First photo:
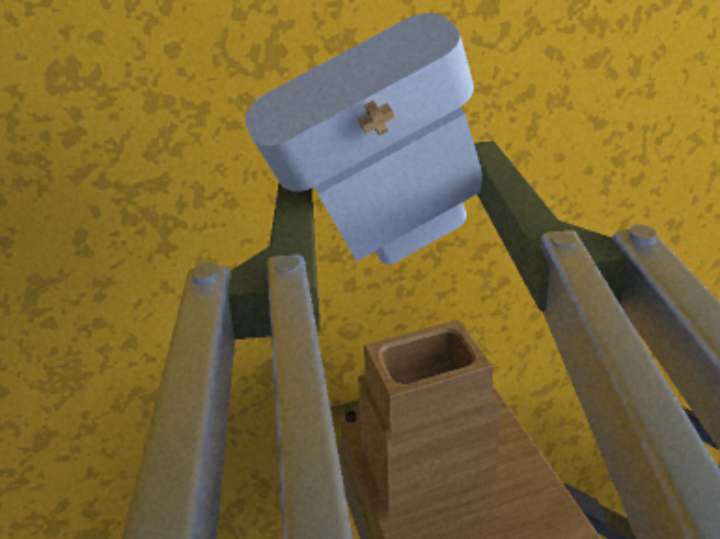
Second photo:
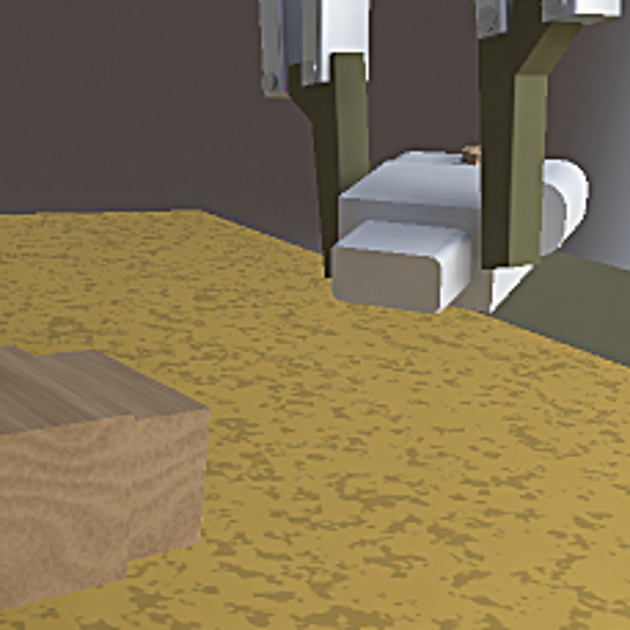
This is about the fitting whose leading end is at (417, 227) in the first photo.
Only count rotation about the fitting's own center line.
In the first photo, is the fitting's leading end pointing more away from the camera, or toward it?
away
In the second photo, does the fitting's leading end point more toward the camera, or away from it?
toward
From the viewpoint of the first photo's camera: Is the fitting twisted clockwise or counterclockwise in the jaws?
counterclockwise
